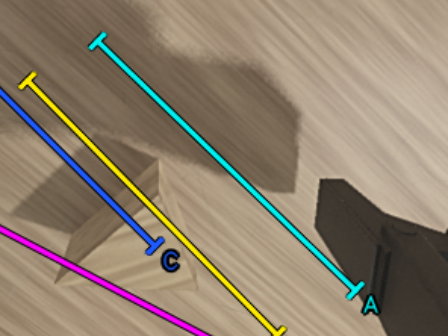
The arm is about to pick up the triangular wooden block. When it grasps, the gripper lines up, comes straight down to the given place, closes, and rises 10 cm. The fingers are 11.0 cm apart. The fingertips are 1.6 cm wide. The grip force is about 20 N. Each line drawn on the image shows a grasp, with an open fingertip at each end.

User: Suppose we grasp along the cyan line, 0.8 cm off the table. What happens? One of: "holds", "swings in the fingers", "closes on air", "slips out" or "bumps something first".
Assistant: closes on air
